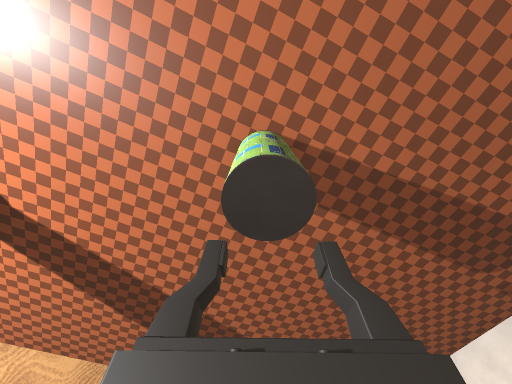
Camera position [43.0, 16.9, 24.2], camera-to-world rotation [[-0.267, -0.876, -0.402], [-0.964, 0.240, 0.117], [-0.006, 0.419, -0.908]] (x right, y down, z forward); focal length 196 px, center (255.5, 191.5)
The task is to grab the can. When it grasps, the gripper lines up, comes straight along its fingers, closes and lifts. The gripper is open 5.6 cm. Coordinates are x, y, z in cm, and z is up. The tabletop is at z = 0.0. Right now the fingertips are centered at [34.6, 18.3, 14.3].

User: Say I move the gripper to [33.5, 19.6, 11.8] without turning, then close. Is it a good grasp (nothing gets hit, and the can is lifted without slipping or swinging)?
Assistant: No.
